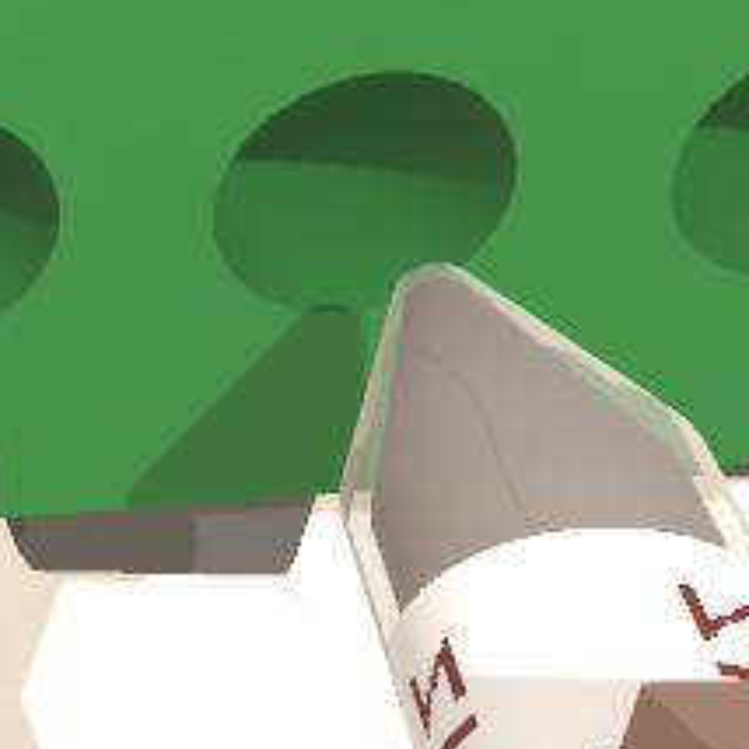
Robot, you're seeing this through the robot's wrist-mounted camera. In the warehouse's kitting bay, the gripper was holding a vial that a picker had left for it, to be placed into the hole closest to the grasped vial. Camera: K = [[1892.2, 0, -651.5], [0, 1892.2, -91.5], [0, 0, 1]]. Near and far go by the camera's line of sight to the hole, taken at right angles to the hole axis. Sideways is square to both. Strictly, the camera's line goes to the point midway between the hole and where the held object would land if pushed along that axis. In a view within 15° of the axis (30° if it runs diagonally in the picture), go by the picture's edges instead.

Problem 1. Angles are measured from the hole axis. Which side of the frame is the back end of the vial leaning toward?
Left

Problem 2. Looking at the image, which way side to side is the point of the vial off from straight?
Right

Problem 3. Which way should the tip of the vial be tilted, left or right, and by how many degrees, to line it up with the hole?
Left, 10 degrees
